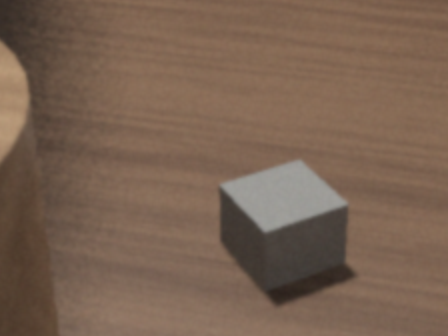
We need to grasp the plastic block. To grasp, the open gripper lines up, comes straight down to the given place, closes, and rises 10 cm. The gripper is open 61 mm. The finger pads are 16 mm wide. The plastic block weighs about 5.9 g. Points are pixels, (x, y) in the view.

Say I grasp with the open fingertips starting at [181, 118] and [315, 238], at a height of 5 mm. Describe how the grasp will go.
A finger hits the plastic block on the way in.
